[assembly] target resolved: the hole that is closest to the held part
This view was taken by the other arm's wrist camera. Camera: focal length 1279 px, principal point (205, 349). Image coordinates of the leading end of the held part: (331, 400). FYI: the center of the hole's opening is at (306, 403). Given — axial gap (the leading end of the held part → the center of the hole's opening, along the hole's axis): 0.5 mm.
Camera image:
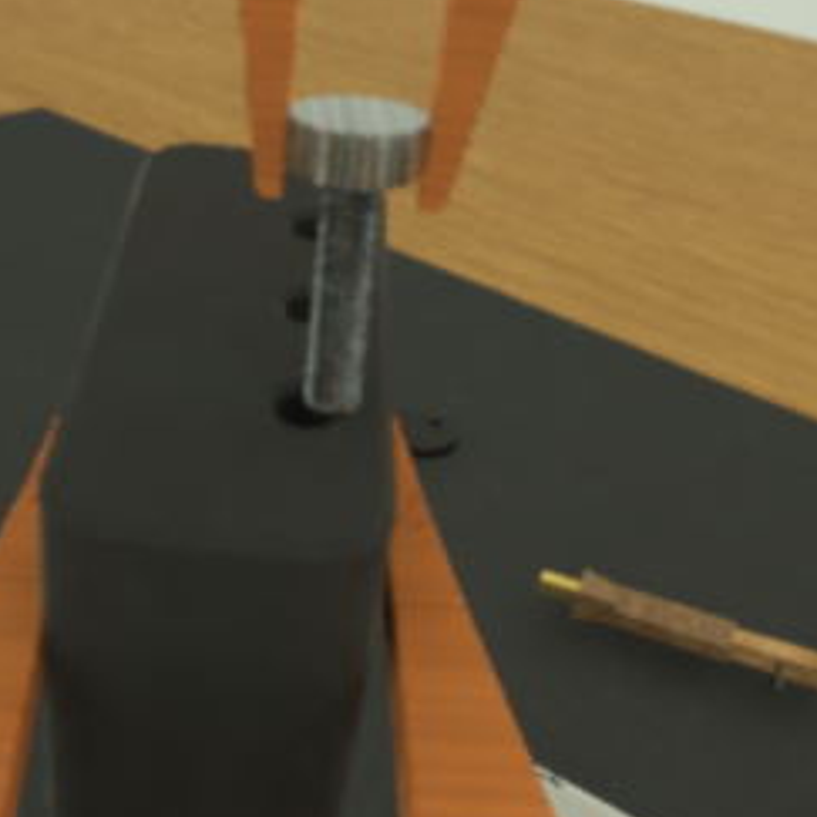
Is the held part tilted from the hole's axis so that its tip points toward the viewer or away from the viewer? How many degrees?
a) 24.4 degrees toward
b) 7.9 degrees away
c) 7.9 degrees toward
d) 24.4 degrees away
c
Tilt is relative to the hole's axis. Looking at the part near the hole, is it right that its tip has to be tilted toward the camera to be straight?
No
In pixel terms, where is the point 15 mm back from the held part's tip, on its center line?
(346, 249)
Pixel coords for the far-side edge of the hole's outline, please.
(309, 385)
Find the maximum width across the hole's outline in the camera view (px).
64
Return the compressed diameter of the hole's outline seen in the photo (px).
38
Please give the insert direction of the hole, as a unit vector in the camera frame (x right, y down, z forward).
[-0.05, 0.83, 0.56]
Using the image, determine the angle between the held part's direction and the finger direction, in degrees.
8.6
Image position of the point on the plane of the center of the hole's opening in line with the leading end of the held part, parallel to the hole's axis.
(331, 404)
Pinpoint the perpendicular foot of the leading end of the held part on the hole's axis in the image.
(307, 399)
